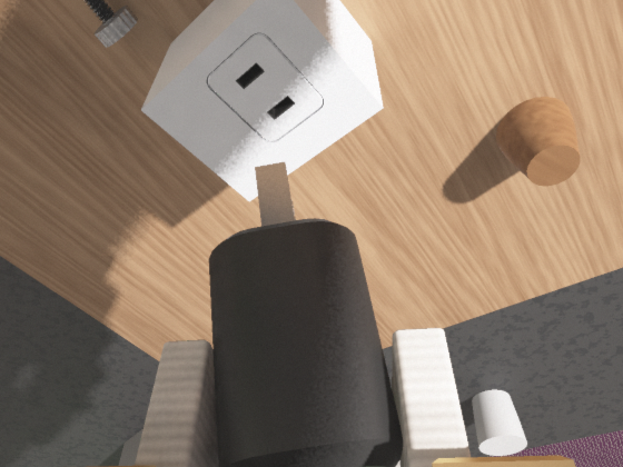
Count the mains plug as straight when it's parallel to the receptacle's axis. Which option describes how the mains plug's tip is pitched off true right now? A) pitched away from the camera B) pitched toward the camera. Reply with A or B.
B

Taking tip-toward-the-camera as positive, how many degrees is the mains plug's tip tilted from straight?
10.7 degrees

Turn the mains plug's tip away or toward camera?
away

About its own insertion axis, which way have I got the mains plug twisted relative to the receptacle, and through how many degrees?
Clockwise, through 34.1 degrees.

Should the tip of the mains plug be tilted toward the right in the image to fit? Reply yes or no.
yes

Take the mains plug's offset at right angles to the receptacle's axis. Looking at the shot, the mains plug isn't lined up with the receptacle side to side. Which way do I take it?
Left

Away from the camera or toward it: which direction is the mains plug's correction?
Away from the camera.

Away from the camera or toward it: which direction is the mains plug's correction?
Away from the camera.
